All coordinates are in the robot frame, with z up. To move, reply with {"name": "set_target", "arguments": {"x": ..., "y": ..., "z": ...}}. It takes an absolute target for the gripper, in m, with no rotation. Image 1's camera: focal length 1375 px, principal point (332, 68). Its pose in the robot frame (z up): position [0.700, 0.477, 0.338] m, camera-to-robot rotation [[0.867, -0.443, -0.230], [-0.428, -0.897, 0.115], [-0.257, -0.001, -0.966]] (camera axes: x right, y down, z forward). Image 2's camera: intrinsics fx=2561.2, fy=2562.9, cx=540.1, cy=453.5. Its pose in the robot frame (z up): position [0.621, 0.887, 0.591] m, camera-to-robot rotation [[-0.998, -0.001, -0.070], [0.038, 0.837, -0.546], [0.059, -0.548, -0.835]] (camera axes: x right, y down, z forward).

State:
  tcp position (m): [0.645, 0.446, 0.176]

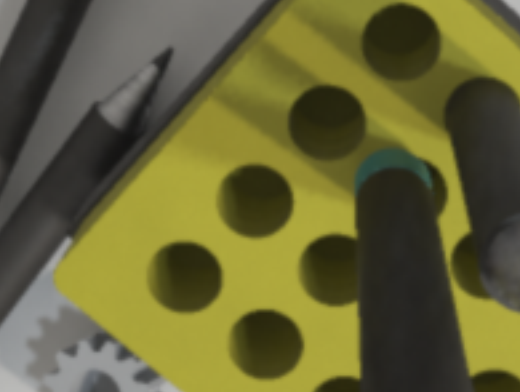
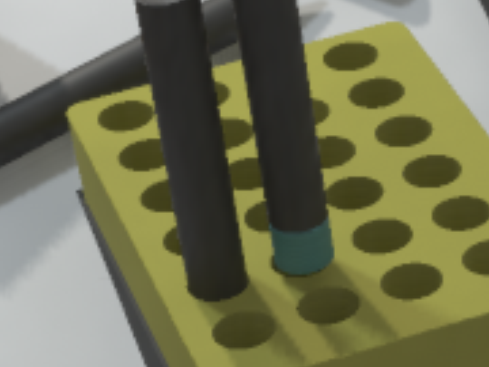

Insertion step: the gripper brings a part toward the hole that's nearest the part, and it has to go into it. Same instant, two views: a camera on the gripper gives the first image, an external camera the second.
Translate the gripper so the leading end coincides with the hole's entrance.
{"name": "set_target", "arguments": {"x": 0.646, "y": 0.443, "z": 0.172}}
